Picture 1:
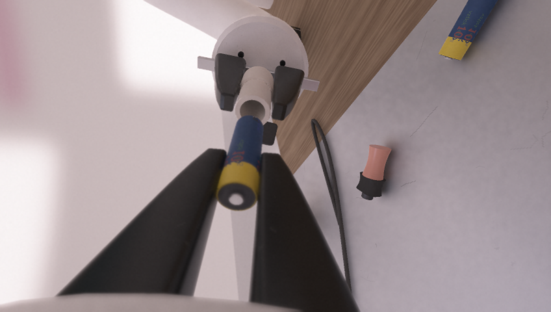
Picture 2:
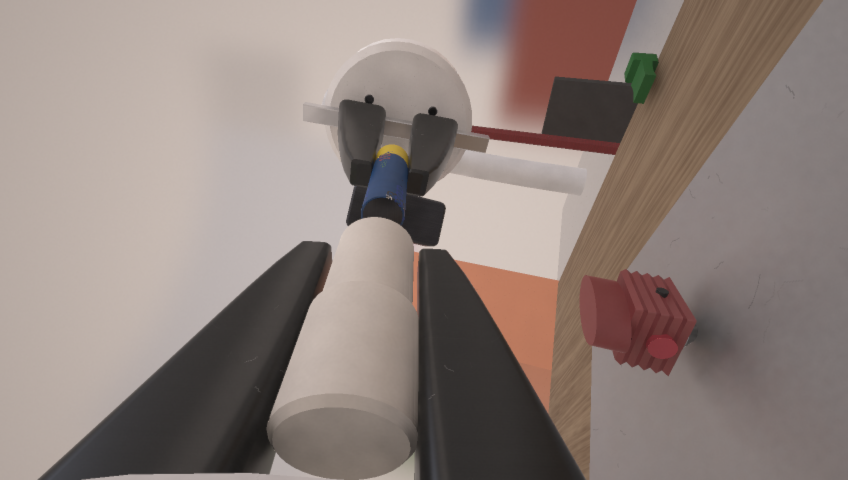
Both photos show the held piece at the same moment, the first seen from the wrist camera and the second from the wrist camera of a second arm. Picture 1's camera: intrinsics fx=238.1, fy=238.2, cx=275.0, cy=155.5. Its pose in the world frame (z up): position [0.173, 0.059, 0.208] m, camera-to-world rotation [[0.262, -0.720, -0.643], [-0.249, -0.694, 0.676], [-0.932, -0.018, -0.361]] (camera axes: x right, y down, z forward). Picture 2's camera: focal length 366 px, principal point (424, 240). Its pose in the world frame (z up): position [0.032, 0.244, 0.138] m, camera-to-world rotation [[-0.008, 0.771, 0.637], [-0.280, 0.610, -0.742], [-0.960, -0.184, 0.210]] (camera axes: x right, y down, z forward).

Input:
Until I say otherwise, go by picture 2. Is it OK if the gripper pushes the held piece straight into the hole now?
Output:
Yes. It's lined up and straight, so guide it straight in.
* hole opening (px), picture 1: (252, 112)
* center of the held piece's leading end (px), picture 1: (249, 127)
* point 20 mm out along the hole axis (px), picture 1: (249, 128)
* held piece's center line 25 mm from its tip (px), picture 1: (244, 155)
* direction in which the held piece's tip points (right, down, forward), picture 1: [0.00, -0.57, 0.82]
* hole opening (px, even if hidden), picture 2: (376, 248)
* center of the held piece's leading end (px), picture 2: (382, 215)
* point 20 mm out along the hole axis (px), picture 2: (383, 214)
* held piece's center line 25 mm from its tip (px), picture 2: (388, 183)
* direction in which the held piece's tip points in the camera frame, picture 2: [0.01, 0.55, -0.84]
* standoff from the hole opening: 19 mm
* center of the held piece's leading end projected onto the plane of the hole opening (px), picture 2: (376, 248)
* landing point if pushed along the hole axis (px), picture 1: (252, 112)
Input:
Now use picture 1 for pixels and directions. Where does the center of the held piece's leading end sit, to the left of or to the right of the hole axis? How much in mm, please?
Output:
0 mm
